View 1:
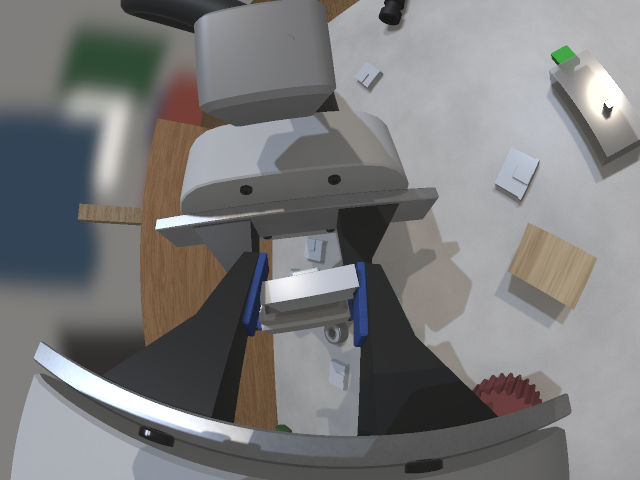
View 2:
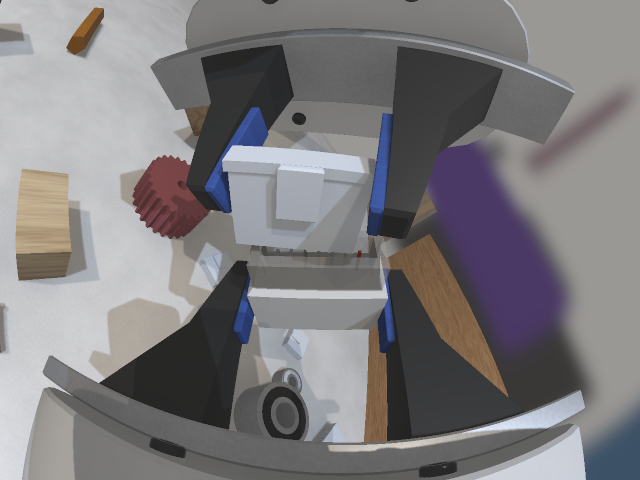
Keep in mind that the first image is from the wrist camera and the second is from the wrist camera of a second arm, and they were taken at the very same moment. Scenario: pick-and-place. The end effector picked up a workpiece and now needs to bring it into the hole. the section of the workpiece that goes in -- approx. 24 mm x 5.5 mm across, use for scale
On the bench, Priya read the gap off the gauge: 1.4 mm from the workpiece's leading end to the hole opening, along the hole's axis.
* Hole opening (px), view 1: (300, 300)
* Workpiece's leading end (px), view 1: (315, 297)
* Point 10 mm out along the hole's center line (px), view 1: (298, 293)
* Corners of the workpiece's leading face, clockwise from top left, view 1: (279, 295), (350, 282), (354, 298), (281, 312)
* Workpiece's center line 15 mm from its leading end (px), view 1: (309, 288)
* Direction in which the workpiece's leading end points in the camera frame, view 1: [0.10, 0.38, 0.92]
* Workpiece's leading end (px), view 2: (295, 240)
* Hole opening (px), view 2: (319, 246)
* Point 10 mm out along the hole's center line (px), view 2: (320, 209)
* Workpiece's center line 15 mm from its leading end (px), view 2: (300, 178)
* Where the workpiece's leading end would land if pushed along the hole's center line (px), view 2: (295, 244)
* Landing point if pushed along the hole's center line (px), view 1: (316, 298)
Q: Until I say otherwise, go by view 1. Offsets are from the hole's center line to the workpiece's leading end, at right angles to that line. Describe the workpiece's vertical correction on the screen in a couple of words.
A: Move it down
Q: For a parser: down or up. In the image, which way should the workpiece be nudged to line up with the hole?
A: down
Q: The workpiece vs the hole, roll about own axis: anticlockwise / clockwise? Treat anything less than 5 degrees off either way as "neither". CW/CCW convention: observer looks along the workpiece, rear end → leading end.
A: neither
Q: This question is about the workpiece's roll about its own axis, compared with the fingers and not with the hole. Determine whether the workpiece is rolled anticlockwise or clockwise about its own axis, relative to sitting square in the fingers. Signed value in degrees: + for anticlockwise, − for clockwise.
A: 15
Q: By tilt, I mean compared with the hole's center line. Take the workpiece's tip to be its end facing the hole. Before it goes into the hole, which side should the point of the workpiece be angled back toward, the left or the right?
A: It should be angled back toward the left.
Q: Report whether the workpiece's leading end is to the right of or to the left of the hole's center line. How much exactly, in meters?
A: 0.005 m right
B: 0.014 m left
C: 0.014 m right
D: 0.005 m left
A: A
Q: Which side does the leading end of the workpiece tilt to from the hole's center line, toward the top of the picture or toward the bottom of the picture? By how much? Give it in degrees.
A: Up, 3 degrees
